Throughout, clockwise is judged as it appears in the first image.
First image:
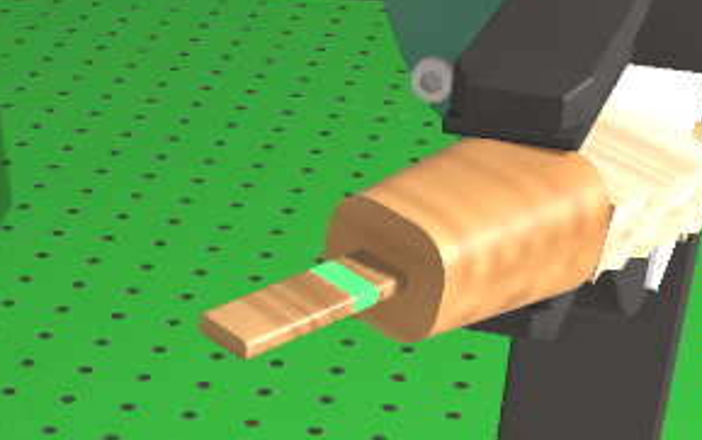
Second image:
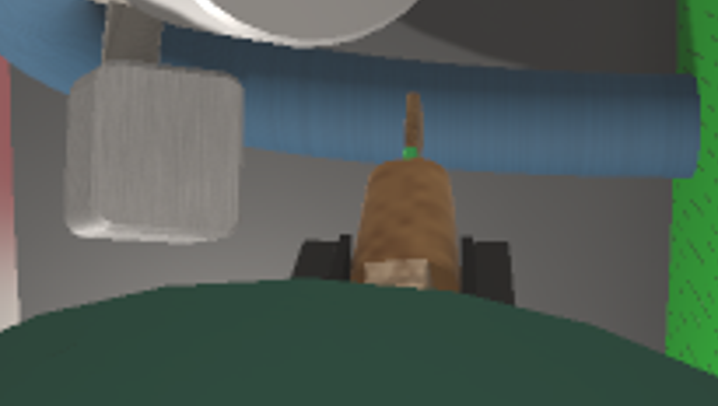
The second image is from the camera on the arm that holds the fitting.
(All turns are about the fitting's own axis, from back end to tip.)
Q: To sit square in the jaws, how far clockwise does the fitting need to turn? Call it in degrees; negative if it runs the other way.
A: -7

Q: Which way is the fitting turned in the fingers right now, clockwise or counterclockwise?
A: Clockwise
